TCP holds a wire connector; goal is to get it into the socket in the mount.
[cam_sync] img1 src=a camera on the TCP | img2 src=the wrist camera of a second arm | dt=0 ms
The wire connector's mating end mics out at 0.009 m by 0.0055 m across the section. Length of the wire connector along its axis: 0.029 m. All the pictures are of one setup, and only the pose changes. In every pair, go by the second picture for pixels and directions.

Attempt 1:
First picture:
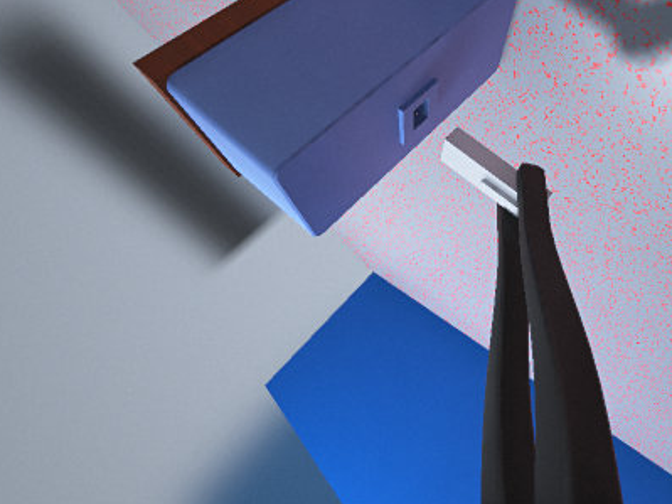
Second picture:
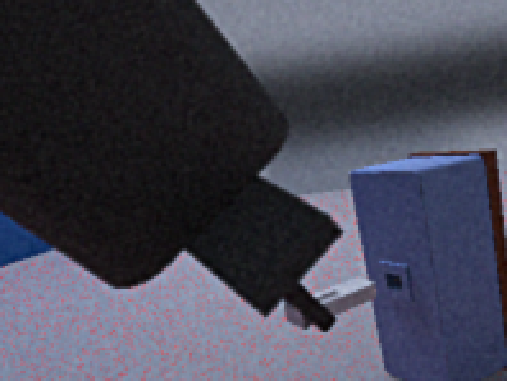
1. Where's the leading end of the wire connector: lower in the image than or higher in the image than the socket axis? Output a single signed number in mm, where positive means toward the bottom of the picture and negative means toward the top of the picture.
-1.4
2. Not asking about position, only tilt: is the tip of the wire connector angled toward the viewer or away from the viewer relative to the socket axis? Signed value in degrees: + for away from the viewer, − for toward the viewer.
+1
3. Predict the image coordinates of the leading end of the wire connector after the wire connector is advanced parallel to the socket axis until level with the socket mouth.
(392, 278)

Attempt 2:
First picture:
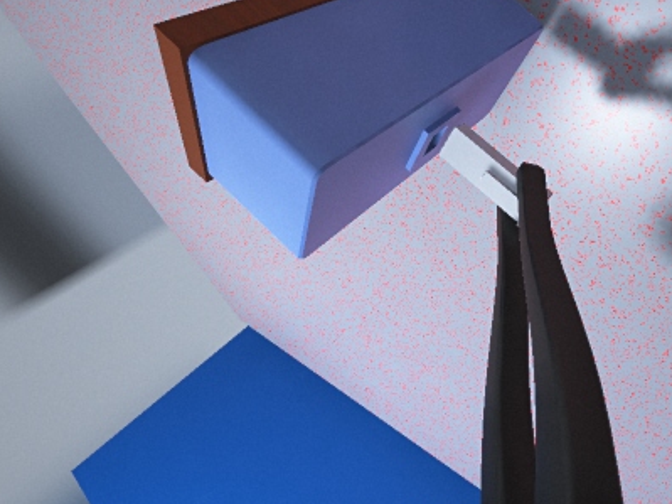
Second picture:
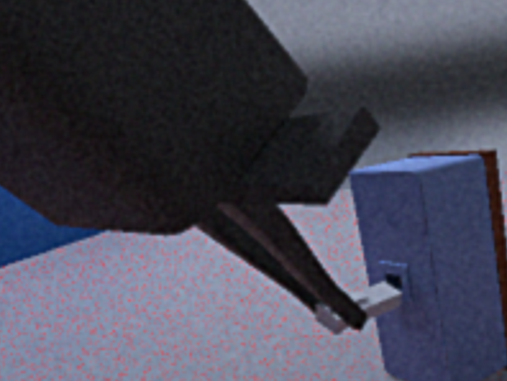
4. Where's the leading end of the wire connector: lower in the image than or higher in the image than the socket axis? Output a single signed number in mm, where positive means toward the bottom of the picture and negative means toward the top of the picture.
+3.7
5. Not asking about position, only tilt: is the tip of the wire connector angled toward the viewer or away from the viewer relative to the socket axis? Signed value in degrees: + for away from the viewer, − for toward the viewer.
+7
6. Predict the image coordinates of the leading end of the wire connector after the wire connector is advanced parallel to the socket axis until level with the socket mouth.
(397, 291)

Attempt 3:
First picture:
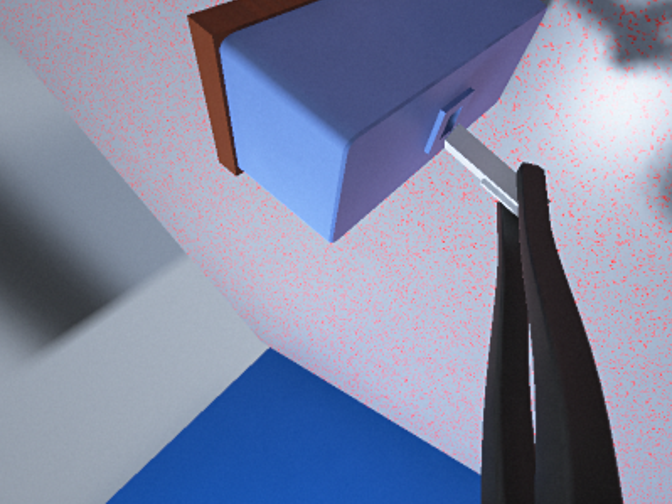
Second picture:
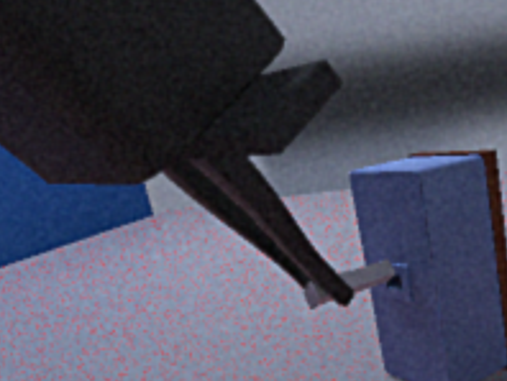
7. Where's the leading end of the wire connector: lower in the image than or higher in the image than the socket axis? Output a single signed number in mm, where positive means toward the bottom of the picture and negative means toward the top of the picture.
-4.4
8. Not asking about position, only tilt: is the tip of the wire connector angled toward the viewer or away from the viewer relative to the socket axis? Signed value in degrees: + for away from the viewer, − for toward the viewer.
-4
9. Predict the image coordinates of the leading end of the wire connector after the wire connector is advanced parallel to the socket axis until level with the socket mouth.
(394, 268)

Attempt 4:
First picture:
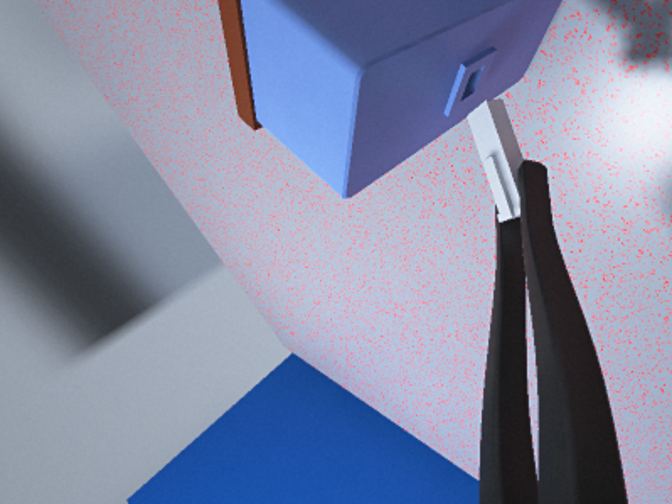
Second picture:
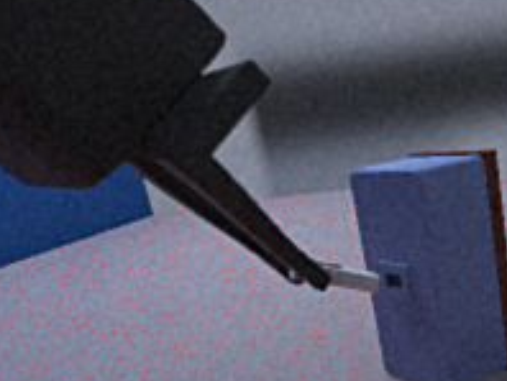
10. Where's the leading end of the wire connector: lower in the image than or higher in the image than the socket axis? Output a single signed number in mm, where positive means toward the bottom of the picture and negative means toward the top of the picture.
-1.8
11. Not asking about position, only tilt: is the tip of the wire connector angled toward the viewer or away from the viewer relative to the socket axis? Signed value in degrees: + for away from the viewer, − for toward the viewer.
-12
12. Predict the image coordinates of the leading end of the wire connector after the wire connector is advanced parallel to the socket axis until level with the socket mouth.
(389, 278)

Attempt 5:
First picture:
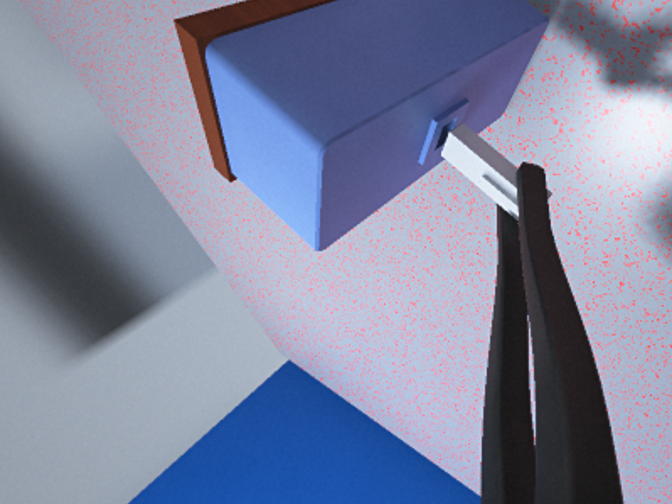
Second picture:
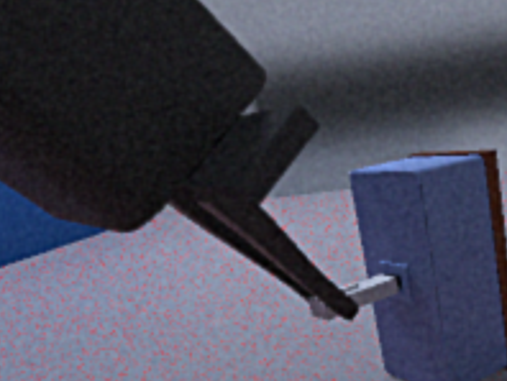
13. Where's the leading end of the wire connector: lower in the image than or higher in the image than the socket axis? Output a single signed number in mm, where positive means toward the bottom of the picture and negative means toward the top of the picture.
0.0
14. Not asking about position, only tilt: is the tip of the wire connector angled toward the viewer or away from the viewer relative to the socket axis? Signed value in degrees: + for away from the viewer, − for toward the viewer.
0
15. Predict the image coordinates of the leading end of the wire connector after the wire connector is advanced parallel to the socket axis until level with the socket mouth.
(393, 281)
